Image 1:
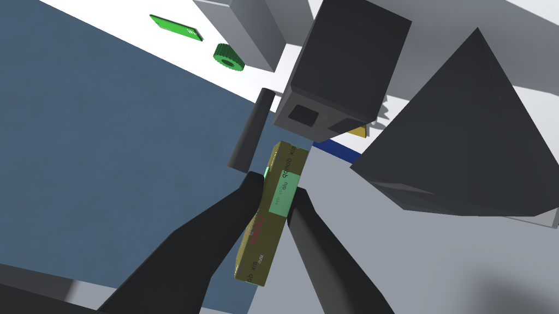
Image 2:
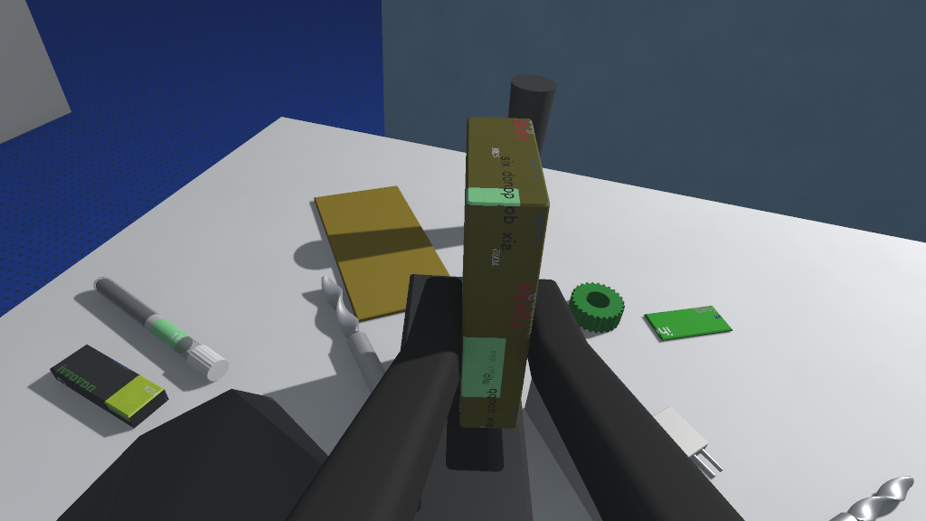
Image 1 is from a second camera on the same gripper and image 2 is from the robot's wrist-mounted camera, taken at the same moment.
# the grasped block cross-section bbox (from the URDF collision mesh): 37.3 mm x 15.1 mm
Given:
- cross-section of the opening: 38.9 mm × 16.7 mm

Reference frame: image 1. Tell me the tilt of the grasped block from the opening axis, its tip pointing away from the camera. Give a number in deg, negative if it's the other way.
0

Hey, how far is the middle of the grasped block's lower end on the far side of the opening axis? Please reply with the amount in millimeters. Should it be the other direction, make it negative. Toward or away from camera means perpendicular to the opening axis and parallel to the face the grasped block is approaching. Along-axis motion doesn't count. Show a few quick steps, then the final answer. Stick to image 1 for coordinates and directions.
Image 1: tip at (289, 148), opening at (305, 117)
Image 2: tip at (486, 372), opening at (474, 412)
Let g be the gap along the axis, d the offset away from image 1's camera, and s the offset to the right in image 1
s ≈ -2.0 mm
In image 1 it looks 18.9 mm out along the axis: 0.97 g + 0.22 d = 18.9
In image 2 it looks 11.5 mm out along the axis: 0.58 g + 0.79 d - 0.19 s = 11.5
Solving: g = 19.5 mm, d = -0.3 mm
Final answer: -0.3

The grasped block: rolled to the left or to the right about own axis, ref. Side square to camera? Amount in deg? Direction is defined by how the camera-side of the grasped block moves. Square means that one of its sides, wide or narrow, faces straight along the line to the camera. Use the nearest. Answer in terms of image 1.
right, 6 degrees

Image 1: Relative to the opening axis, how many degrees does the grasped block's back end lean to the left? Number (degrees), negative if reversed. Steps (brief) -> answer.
Tip at (289, 148)
50 mm back along its center line: (260, 235)
If it were straight, that would be at (256, 234)
The difference has a component of 4.6 px to the right
At about 1.87 px/mm, that's 4.6 / 1.87 = 2.5 mm
Its back end leans asin(2.5 / 50) = 3° that way, so its tip points to the left
Final answer: -3

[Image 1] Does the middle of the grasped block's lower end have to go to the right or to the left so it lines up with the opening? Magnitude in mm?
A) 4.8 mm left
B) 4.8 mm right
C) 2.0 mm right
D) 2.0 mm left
C

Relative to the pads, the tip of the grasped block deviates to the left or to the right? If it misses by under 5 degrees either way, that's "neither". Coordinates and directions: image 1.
neither

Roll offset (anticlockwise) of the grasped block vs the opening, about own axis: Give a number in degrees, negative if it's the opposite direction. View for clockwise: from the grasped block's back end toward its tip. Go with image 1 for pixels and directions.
0

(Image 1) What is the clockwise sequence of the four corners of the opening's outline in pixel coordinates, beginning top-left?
(297, 103), (328, 116), (312, 127), (287, 117)

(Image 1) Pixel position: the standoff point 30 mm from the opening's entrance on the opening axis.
(286, 167)

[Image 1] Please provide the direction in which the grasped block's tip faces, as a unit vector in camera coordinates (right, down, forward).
[0.32, -0.94, 0.08]

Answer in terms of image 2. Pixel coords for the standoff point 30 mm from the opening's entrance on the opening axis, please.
(483, 347)

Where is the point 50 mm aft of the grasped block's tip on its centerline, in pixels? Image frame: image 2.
(497, 230)

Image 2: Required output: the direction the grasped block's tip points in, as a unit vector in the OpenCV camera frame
[-0.03, 0.78, 0.63]

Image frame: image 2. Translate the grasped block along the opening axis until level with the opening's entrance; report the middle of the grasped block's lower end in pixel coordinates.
(480, 412)

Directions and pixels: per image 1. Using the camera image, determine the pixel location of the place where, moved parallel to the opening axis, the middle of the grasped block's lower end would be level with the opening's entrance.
(302, 115)

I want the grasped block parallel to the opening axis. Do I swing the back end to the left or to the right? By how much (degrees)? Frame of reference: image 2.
right, 3 degrees

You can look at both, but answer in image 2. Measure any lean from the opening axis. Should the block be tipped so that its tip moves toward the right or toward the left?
Its tip should move toward the left.
